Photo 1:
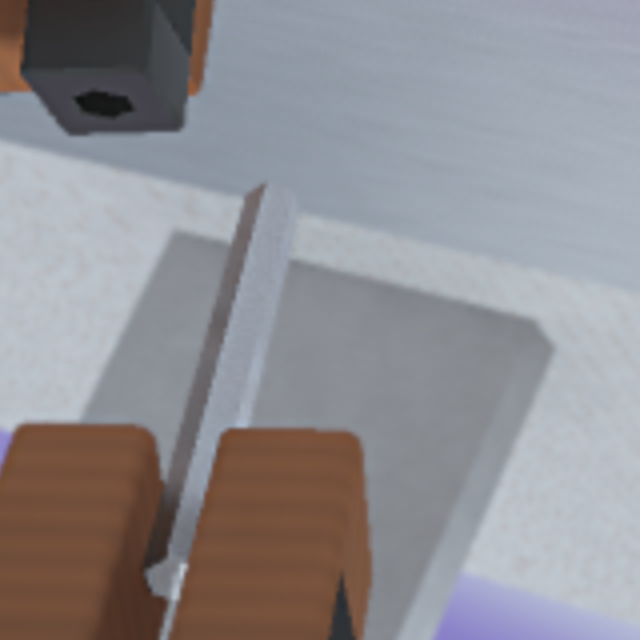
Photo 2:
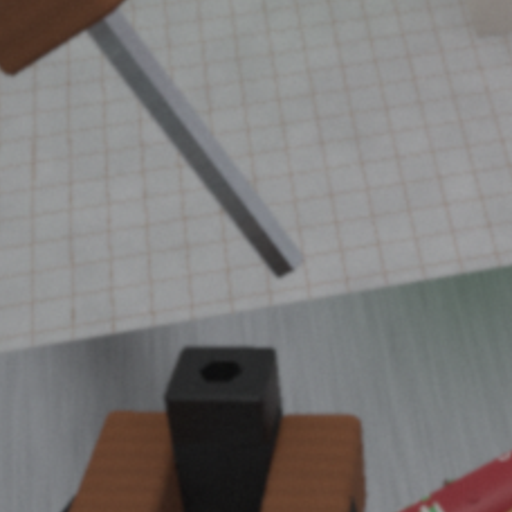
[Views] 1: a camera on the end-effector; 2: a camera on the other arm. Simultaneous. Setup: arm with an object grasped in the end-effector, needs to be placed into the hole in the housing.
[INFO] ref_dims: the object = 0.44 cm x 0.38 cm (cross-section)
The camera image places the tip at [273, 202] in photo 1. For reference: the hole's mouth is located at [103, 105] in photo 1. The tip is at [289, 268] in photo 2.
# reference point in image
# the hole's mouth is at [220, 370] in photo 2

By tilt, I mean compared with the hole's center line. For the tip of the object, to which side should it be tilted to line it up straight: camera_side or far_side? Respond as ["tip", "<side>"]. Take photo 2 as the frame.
["tip", "far_side"]
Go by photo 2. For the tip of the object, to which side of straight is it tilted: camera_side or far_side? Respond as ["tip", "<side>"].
["tip", "camera_side"]
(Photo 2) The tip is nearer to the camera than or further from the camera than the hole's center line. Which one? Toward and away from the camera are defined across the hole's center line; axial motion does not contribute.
Further
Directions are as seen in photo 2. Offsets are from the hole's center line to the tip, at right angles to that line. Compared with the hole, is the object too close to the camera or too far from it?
Too far
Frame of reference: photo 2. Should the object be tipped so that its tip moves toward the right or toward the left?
Its tip should move toward the left.
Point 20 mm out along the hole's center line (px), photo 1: [79, 355]
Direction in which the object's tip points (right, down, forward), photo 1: [0.02, -0.63, 0.78]
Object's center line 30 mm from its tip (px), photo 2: [114, 36]
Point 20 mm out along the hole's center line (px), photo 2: [197, 199]
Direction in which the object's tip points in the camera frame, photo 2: [0.51, 0.73, 0.47]
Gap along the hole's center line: 5.7 mm
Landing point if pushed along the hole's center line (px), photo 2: [294, 311]
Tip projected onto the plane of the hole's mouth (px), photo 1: [277, 135]
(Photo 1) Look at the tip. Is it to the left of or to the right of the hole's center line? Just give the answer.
Right
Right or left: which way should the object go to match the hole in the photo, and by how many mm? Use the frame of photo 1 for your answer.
Left, 13.1 mm
